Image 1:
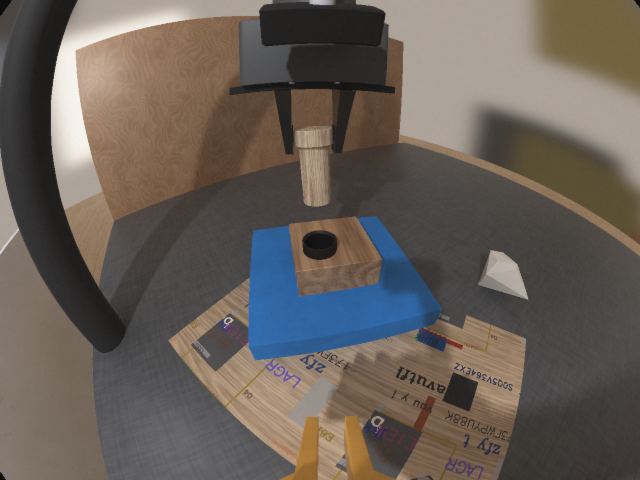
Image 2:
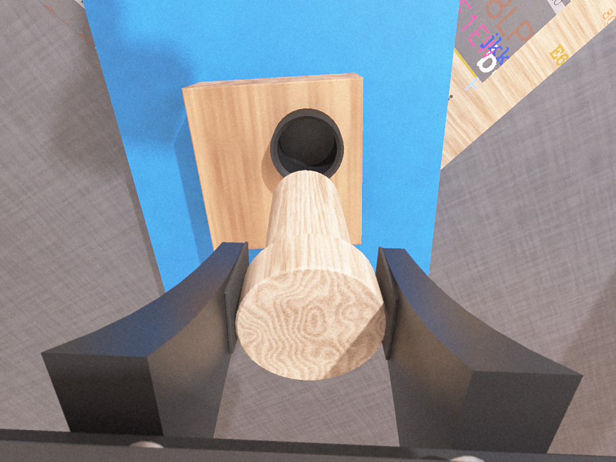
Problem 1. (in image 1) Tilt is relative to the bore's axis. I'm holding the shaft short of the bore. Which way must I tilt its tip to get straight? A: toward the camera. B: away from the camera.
B
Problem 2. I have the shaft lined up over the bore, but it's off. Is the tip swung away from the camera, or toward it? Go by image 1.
Toward the camera.
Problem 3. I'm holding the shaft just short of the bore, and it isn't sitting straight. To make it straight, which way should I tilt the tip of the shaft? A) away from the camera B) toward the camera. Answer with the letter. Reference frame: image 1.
A
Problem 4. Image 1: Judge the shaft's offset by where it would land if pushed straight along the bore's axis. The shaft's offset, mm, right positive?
-0.7 mm
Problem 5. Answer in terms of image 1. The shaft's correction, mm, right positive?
0.7 mm
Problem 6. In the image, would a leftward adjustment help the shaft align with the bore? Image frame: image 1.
No
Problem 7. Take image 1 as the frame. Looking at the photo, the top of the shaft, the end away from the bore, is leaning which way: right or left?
left
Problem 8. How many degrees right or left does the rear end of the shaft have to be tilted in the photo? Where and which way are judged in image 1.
2° right.
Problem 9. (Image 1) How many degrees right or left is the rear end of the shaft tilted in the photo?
2° left.
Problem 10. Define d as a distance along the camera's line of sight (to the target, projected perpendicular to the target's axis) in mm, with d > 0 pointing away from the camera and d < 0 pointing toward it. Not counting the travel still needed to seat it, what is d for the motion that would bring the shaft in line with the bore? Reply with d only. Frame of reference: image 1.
-10.2
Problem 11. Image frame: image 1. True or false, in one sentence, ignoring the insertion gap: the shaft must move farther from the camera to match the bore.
False, it must not move farther from the camera.
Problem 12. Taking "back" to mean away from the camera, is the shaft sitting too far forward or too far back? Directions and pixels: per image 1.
too far back
